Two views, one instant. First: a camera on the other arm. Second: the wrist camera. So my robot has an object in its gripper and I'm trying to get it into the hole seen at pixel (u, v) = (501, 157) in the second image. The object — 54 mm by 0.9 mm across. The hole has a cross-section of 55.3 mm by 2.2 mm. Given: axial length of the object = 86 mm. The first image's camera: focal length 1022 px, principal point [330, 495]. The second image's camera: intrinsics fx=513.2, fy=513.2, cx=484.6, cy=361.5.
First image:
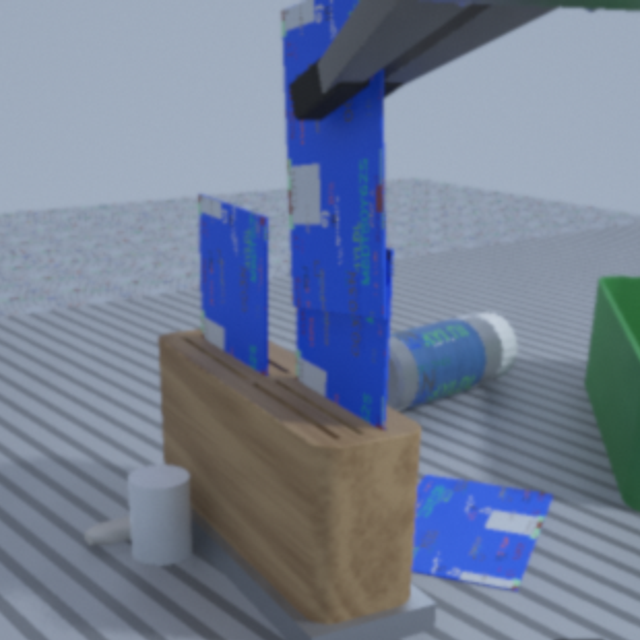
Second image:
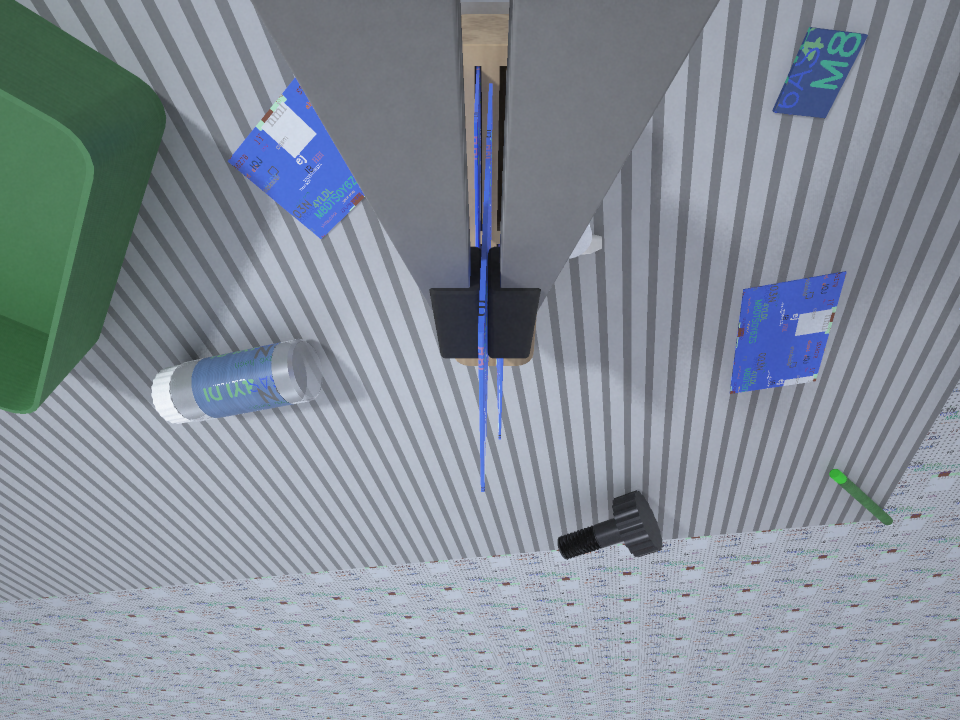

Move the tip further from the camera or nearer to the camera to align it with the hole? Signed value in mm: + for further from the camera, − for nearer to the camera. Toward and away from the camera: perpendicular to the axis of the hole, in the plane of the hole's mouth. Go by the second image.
4
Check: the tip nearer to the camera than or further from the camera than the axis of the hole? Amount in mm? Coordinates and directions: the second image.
4 mm nearer
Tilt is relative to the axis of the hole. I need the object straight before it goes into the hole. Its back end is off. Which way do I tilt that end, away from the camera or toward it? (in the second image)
Toward the camera.
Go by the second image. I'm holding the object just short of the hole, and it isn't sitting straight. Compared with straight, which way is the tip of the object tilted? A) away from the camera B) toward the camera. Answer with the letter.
B
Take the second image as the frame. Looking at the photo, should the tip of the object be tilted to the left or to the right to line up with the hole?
To the left.
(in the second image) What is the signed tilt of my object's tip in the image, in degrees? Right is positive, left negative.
2°
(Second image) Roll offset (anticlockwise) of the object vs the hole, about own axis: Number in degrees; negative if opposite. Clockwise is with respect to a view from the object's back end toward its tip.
0
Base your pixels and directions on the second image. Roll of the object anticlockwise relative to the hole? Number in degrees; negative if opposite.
0
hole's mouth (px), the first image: [315, 405]
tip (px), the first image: [336, 312]
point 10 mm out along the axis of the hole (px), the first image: [316, 374]
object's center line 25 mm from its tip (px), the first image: [333, 225]
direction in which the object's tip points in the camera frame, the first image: [0.03, 0.96, 0.27]
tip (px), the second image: [490, 179]
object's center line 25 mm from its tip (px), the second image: [488, 231]
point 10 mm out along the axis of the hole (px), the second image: [502, 168]
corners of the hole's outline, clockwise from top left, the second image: [499, 66], [506, 66], [502, 230], [496, 230]
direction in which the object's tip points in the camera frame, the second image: [0.02, -0.77, 0.63]
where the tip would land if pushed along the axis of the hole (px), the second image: [489, 144]
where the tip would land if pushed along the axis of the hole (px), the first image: [333, 407]
